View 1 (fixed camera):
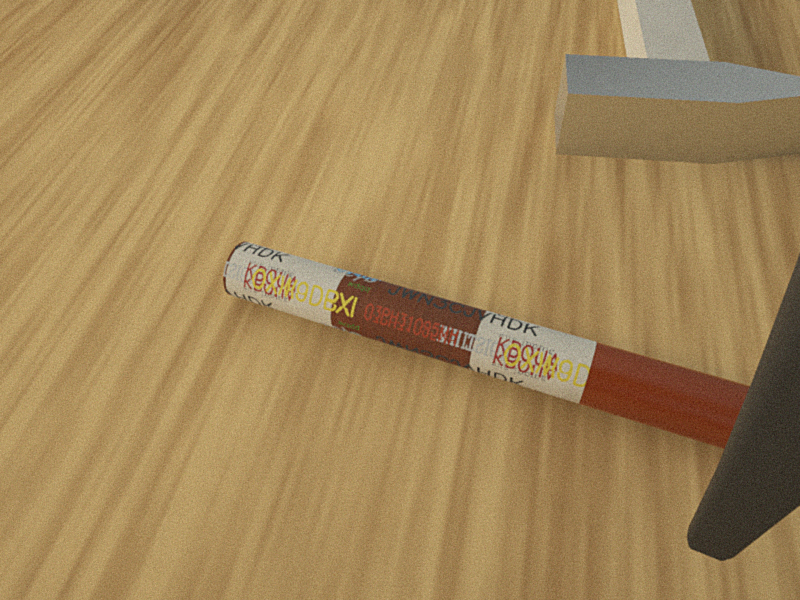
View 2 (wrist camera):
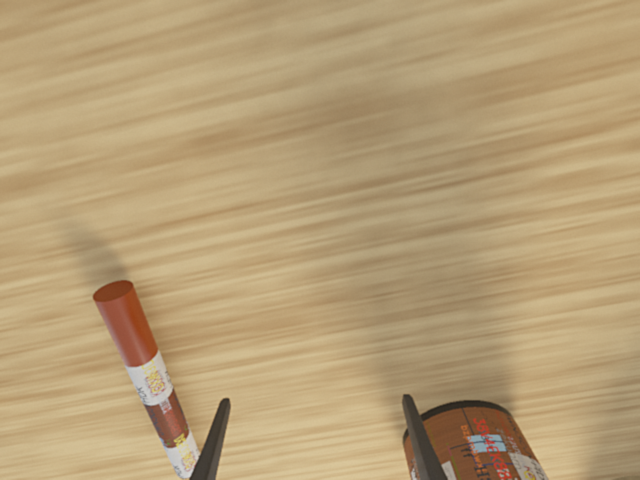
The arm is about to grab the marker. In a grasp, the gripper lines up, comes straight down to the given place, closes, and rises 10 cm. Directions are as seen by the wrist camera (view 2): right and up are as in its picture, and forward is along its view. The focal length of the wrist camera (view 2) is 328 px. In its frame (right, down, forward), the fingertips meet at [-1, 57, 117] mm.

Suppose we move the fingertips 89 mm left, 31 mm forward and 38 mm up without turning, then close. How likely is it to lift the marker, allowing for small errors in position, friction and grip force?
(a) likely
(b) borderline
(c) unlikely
b

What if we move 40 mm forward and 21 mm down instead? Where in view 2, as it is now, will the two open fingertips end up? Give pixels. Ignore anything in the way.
[253, 404] and [381, 401]

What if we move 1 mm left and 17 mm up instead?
[229, 353] and [400, 349]

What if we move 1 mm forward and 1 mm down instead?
[232, 405] and [403, 401]

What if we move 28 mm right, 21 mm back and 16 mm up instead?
[306, 382] and [513, 378]

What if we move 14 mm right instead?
[270, 402] and [441, 398]

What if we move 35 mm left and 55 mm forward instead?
[191, 350] and [308, 348]

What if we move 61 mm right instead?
[403, 402] and [573, 398]
